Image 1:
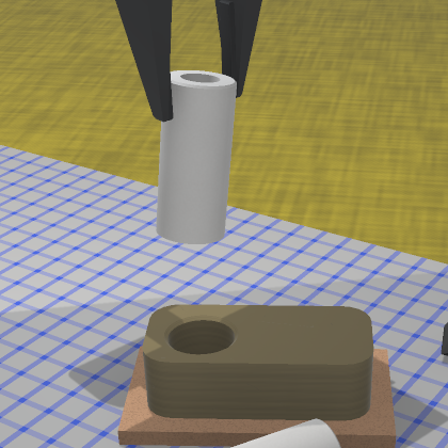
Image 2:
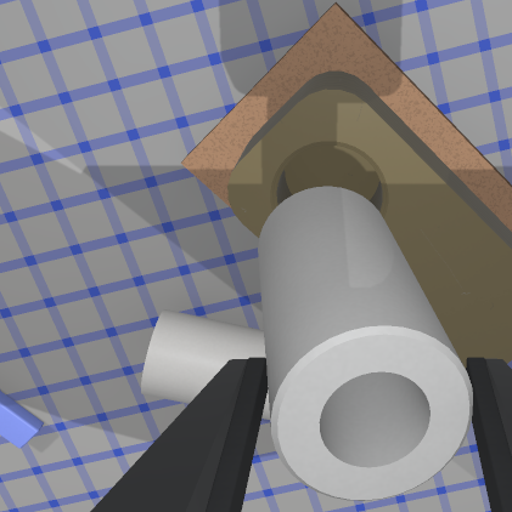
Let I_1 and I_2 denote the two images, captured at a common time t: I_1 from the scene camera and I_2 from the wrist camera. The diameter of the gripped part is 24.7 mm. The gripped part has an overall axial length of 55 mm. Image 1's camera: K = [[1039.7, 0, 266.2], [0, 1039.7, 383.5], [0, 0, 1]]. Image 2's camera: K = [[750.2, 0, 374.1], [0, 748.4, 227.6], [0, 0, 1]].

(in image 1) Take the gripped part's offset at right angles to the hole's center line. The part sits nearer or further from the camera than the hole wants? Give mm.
Further, 4 mm.
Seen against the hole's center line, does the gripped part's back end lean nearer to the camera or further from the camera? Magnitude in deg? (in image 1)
6 degrees further
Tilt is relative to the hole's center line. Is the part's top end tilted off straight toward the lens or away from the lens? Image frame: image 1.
Away from the lens, 6 degrees.
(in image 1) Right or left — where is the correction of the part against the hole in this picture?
Right
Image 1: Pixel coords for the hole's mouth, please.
(201, 334)
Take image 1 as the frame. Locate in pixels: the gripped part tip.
(190, 231)
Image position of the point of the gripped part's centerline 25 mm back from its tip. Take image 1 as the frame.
(194, 164)
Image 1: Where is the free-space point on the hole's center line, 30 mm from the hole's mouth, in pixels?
(197, 264)
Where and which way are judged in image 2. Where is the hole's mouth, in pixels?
(329, 198)
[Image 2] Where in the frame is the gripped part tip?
(325, 249)
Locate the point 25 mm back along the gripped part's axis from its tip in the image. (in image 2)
(342, 309)
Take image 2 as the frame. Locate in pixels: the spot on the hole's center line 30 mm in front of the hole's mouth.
(323, 246)
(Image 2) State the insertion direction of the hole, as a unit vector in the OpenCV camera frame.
[-0.02, -0.36, 0.93]
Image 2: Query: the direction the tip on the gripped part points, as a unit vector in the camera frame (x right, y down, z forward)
[-0.17, -0.35, 0.92]
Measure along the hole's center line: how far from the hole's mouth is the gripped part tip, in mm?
41 mm
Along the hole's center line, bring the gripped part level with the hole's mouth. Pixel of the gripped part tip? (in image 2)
(332, 182)
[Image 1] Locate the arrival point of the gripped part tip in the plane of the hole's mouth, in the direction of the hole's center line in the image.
(196, 329)
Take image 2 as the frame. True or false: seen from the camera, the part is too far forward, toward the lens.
True
